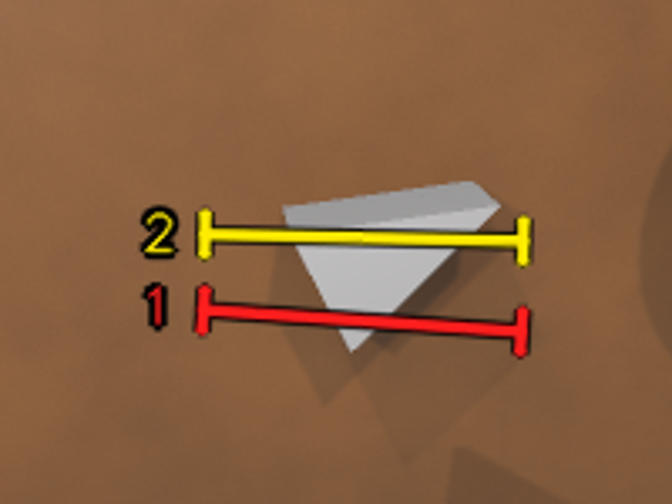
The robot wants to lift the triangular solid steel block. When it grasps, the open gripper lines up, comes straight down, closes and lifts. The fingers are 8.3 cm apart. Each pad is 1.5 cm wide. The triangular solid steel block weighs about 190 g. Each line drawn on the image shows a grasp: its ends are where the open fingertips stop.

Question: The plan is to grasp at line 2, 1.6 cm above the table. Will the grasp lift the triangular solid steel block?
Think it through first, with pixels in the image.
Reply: Open fingertips: [205, 234] and [523, 241]
Way in: clear.
The fingers overlap it by 1.2 cm from their tips.
Width at the pads: 4.5 cm
Once gripped, the pads press on it about 10° from head-on.
Weight: about 190 g
Center of mass: [371, 250], 0.5 cm horizontally from the middle of where it's gripped
The pads can hold that.
Answer: Yes
